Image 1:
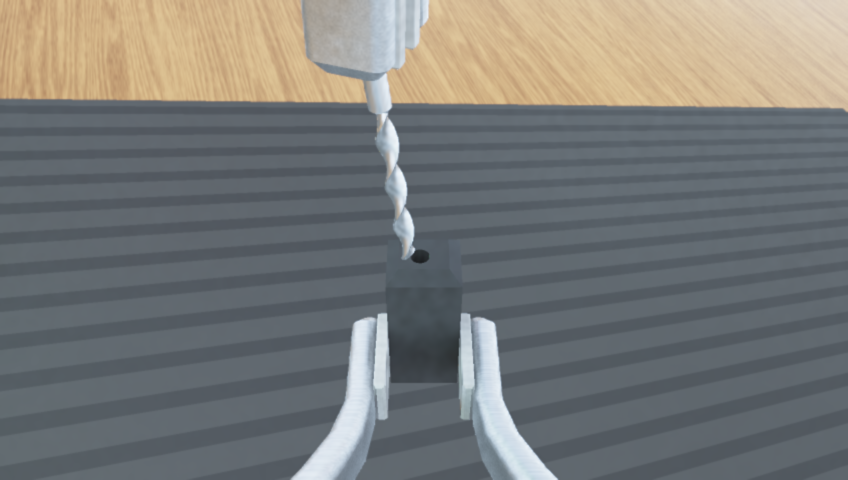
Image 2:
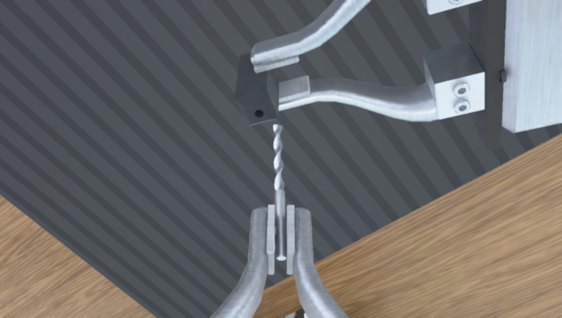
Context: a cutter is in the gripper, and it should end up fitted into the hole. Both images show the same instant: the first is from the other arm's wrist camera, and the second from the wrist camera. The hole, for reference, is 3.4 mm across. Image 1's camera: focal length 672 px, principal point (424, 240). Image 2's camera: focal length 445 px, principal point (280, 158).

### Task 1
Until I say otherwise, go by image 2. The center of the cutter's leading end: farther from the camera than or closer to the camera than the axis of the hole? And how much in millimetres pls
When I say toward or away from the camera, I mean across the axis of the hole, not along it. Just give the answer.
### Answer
0 mm
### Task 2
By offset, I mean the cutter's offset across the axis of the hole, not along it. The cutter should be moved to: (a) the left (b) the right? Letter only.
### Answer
a
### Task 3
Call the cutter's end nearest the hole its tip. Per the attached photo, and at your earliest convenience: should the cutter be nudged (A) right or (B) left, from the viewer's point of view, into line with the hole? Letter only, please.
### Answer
B
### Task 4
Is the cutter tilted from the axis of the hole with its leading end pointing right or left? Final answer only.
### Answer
left
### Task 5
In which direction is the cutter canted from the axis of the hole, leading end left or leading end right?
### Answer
left
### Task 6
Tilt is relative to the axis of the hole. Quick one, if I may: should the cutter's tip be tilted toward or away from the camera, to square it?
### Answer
Away
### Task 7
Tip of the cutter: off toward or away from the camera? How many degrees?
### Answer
Toward, 7°
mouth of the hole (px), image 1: (420, 256)
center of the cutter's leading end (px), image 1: (408, 253)
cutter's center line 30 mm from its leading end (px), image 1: (375, 84)
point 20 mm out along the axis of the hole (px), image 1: (419, 161)
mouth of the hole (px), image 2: (259, 113)
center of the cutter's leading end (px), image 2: (277, 126)
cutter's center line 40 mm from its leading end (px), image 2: (280, 231)
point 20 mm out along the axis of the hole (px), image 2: (256, 154)
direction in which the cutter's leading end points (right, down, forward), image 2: [-0.03, -0.79, 0.62]
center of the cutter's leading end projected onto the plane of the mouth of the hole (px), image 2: (277, 113)
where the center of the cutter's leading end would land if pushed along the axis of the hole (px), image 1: (408, 282)
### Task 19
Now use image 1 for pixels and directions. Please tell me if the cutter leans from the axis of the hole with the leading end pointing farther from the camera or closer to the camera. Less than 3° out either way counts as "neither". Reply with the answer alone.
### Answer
neither
